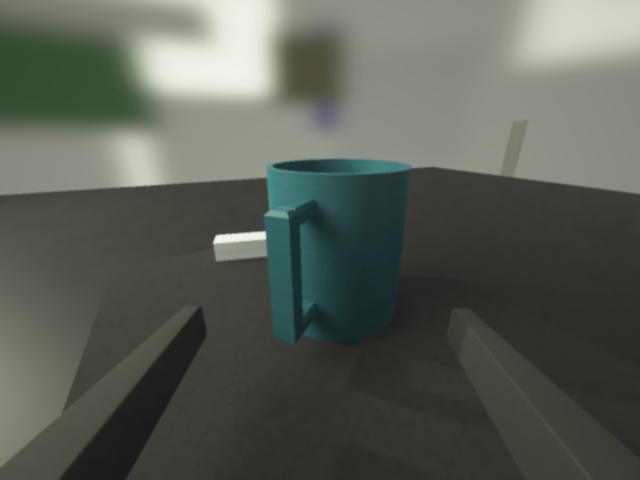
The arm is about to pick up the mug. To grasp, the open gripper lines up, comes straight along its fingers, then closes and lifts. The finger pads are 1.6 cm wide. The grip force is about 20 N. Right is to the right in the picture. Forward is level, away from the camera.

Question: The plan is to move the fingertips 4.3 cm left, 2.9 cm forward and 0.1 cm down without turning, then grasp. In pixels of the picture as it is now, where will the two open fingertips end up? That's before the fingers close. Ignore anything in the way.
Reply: (147, 286) and (342, 288)

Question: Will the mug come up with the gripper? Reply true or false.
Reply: true

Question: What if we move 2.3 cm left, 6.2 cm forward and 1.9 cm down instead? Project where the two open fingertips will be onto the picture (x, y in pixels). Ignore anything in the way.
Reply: (211, 283) and (367, 285)
